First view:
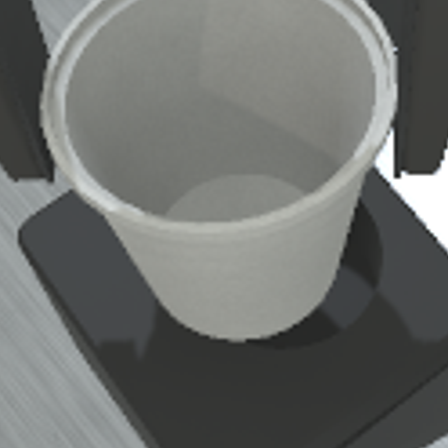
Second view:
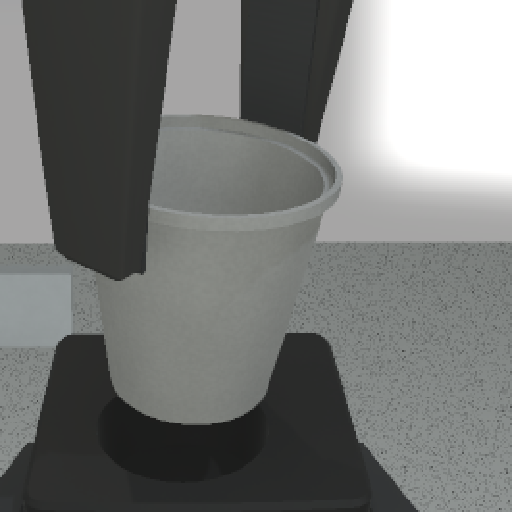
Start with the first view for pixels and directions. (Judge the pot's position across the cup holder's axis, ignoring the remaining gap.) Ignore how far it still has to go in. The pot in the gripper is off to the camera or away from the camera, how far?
To the camera, 1.9 mm.

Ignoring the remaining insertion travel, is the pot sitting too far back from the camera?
No.

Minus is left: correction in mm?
6.1 mm

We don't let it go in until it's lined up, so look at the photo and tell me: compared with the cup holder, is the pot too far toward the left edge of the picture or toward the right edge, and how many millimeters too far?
Toward the left edge, 6.1 mm

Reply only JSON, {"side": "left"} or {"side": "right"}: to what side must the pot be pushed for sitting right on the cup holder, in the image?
{"side": "right"}

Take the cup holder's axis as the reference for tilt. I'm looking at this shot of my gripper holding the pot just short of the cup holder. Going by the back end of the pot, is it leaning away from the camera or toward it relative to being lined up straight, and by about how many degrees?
Away from the camera, 4°

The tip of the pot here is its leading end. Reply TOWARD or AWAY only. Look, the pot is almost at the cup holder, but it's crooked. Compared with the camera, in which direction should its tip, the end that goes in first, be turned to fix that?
AWAY
